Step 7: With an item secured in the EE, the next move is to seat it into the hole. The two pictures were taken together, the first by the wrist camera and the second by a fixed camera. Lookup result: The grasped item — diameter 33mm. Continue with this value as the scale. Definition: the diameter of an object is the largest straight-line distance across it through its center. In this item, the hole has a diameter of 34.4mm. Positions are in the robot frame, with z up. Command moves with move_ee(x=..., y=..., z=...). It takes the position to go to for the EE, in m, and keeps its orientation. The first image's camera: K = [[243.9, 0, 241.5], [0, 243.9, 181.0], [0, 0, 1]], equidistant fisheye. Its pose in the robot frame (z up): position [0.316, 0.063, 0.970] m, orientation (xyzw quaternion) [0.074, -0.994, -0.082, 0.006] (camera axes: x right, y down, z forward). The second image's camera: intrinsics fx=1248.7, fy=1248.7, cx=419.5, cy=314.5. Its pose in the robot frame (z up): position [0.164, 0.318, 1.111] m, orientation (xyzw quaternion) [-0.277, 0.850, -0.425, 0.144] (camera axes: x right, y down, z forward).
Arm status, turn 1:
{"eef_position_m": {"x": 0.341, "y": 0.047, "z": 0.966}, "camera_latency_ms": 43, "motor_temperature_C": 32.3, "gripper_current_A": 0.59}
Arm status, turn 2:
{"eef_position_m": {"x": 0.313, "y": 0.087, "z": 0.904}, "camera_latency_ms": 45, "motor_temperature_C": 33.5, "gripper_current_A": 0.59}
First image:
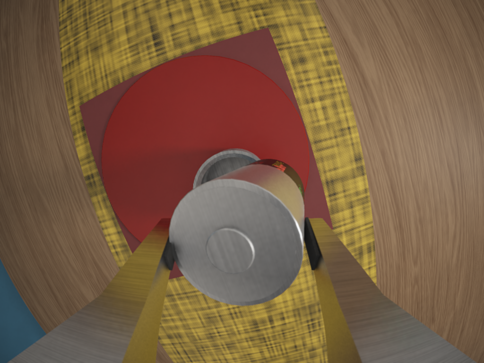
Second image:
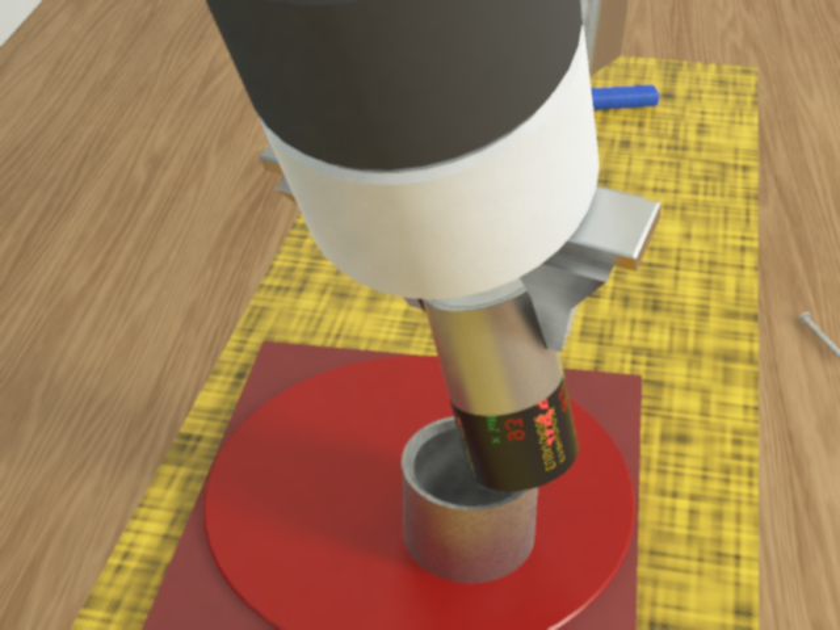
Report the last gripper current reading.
0.59 A

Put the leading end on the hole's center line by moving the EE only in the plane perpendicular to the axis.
move_ee(x=0.329, y=0.090, z=0.904)

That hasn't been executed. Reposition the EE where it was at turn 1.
move_ee(x=0.341, y=0.047, z=0.966)
